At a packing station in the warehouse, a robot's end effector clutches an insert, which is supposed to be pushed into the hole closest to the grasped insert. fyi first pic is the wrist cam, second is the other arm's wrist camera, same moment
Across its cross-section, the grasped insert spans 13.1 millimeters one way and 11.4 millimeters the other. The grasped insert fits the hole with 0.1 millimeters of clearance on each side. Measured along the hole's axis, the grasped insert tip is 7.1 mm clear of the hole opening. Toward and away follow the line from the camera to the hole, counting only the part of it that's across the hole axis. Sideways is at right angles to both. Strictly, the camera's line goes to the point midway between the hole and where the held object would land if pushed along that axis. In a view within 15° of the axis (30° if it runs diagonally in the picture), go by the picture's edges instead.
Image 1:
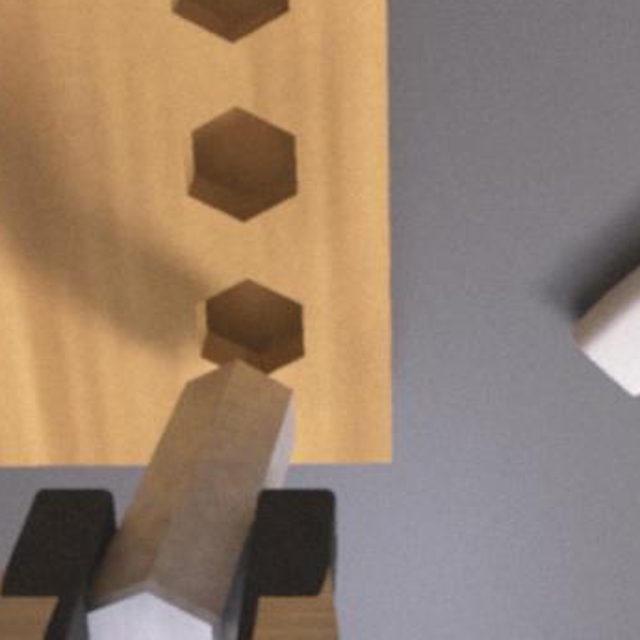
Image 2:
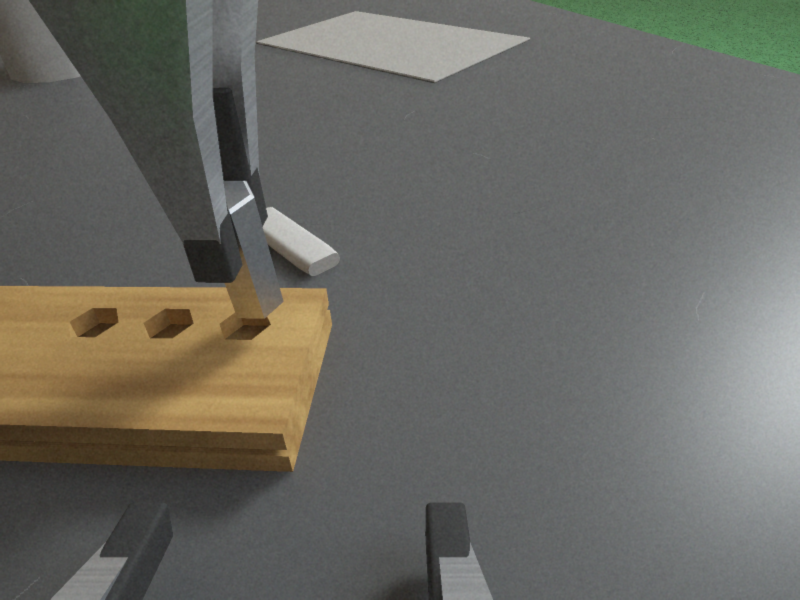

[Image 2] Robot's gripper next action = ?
Tilt the insert's tail end 3 degrees right and 6 degrees away from the camera, pivoting on its tip. Move the insert 4 mm left and 2 mm away from the camera. Then guide it straight in.
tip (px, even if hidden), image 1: (242, 408)
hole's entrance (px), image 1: (250, 331)
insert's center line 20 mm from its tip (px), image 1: (190, 546)
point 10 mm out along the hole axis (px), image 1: (239, 386)
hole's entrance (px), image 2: (245, 324)
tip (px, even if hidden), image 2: (257, 302)
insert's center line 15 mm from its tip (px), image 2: (242, 255)
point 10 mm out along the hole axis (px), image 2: (236, 292)
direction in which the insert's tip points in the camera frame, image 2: [0.06, 0.71, 0.70]
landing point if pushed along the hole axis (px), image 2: (263, 325)
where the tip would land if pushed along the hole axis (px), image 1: (249, 368)
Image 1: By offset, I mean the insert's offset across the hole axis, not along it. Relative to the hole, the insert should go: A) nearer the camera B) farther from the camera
A
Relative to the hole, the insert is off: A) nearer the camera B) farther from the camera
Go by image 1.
B
